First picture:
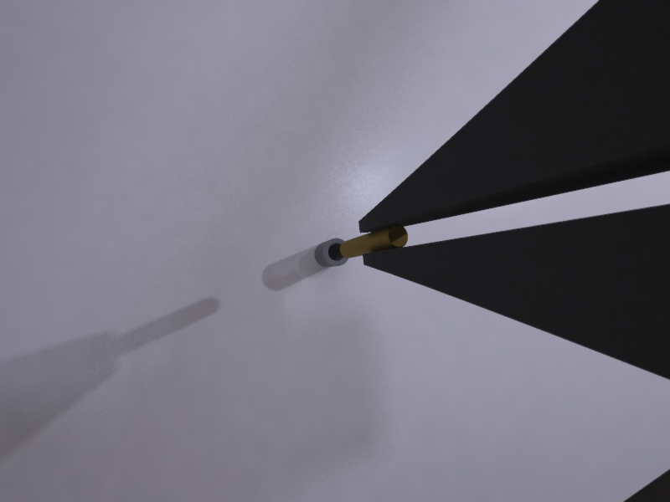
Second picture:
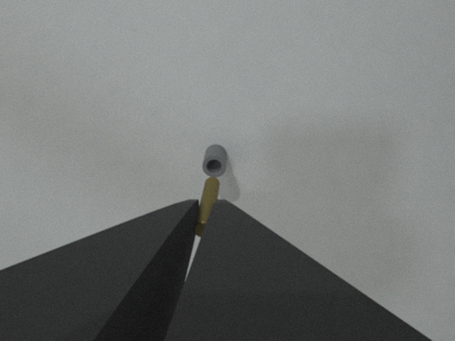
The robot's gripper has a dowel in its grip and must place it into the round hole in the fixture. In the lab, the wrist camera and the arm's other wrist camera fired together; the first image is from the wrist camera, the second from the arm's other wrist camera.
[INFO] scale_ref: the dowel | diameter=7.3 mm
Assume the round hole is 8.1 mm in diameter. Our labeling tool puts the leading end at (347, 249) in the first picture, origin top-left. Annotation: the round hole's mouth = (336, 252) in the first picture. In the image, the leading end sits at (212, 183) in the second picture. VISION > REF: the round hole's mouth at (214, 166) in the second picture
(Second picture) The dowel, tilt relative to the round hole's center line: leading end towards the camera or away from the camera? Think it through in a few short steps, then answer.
Leading end at (212, 183)
30 mm back along its center line: (206, 215)
If it were straight, that would be at (207, 218)
The difference has a component of 2.9 px towards the camera
At about 2.06 px/mm, that's 2.9 / 2.06 = 1.4 mm
Its tail end leans asin(1.4 / 30) = 3° that way, so its leading end points away from the camera
Answer: Away
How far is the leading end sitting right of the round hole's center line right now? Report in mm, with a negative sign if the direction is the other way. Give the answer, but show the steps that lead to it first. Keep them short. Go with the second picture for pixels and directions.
Leading end at (212, 183), round hole at (214, 166)
Gap along the axis ≈ 17.9 mm
Pushed straight in, it lands at (214, 167)
Its miss has a component of 0.4 px right
Scale that way ≈ 1.82 px/mm
Offset = 0.4 / 1.82 = 0.2 mm
Answer: 0.2
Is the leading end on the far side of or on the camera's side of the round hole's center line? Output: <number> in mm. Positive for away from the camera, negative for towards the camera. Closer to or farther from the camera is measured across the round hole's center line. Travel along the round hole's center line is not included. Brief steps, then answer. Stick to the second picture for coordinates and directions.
The second picture: leading end at (212, 183), round hole at (214, 166)
The first picture: leading end at (347, 249), round hole at (336, 252)
Let g be the gap along the axis, d the offset away from the second picture's camera, and s the offset to the right in the second picture
s ≈ 0.2 mm
In the second picture it looks 8.2 mm out along the axis: 0.43 g + 0.9 d = 8.2
In the first picture it looks 4.8 mm out along the axis: 0.3 g - 0.92 d - 0.26 s = 4.8
Solving: g = 17.9 mm, d = 0.6 mm
Answer: 0.6
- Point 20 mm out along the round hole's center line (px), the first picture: (351, 248)
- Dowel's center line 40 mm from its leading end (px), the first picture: (397, 236)
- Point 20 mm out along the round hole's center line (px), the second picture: (211, 184)
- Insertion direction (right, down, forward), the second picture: [0.02, -0.43, 0.90]
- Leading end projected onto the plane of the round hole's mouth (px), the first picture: (335, 252)
